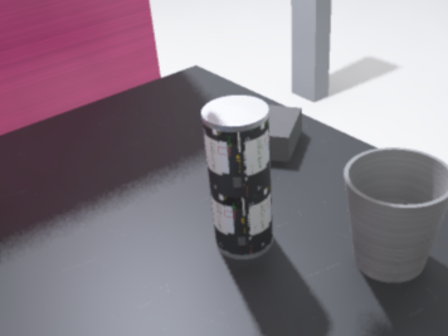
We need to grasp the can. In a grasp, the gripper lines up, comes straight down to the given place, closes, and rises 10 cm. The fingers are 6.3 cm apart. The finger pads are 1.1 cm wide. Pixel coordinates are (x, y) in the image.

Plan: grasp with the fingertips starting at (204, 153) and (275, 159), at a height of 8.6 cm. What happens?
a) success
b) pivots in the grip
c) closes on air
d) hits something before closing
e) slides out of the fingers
a
